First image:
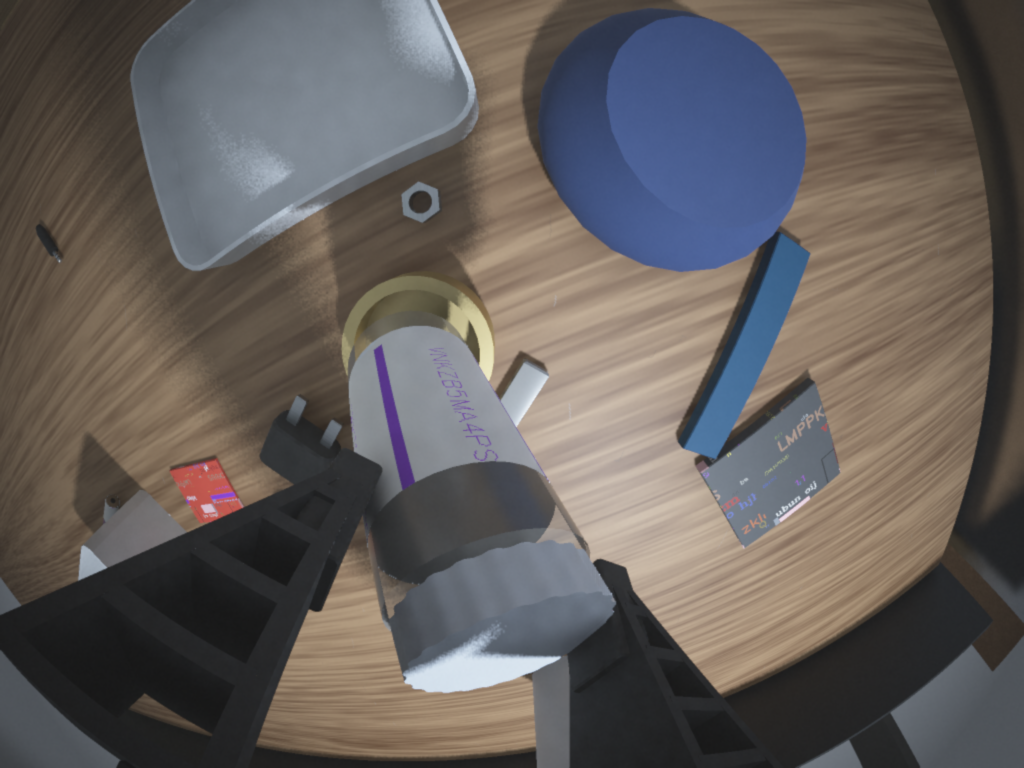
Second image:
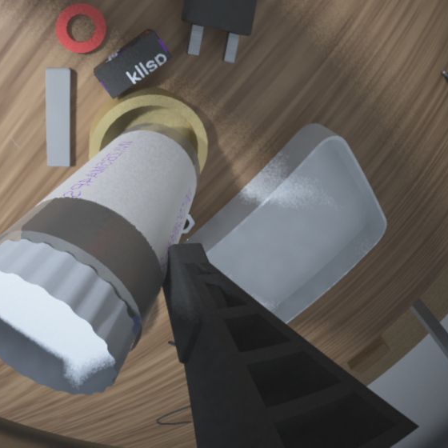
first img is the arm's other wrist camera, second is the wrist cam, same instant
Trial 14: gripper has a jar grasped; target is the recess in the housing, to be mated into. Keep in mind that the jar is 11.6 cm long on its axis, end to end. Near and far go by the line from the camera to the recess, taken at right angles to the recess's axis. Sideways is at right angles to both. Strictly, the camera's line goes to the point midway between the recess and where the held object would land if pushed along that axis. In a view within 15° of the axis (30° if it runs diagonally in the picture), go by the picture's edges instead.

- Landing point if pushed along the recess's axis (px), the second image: [149, 154]
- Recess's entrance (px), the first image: [415, 354]
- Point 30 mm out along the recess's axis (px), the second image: [159, 179]
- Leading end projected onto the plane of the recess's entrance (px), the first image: [415, 354]
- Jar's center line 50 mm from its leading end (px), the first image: [434, 447]
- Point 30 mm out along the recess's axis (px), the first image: [398, 378]
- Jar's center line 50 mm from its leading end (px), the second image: [121, 214]
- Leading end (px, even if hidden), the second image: [154, 167]
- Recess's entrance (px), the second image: [149, 154]
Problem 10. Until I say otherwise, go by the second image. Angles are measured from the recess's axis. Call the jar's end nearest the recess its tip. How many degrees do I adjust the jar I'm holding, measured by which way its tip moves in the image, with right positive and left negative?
-21.3°
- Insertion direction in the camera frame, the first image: [-0.02, -0.35, 0.94]
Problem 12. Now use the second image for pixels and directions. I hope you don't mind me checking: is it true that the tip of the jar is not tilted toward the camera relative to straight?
Yes
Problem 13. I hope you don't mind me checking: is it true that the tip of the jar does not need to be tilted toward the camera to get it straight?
No
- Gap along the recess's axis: 16 mm
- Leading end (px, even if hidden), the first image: [408, 365]
